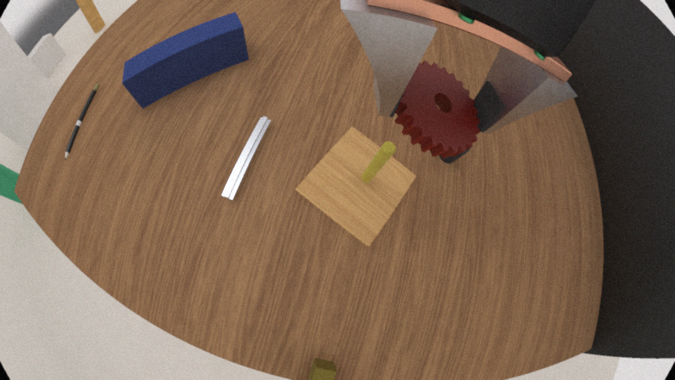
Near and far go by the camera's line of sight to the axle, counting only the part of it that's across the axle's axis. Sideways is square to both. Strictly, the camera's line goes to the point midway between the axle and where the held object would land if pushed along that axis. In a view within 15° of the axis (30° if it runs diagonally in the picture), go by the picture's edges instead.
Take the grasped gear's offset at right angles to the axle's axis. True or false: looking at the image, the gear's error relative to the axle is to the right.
True
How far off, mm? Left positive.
-5.9 mm
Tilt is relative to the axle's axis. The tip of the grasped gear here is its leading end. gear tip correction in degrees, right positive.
8
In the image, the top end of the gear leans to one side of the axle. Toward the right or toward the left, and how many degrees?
Toward the right, 8°
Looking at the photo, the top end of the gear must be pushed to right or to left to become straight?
left
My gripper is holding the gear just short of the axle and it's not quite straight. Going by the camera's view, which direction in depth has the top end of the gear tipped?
Toward the camera
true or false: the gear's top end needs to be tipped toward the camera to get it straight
false
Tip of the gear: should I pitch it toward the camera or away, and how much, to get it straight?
Toward, 2°
